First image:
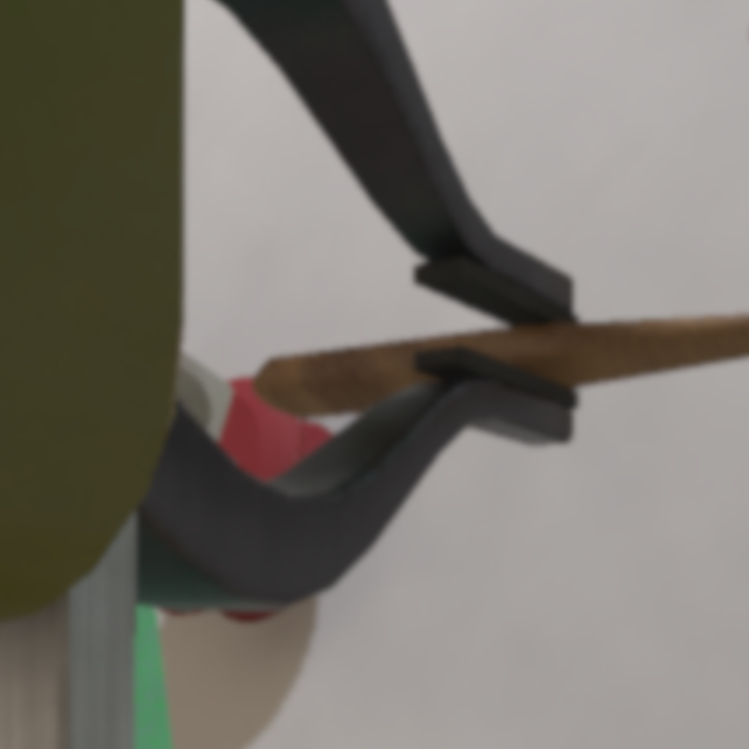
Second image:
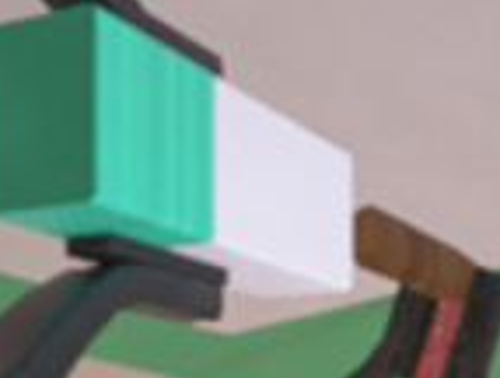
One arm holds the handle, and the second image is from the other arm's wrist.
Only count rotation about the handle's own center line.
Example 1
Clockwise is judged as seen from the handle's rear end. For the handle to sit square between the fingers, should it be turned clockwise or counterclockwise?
Counterclockwise
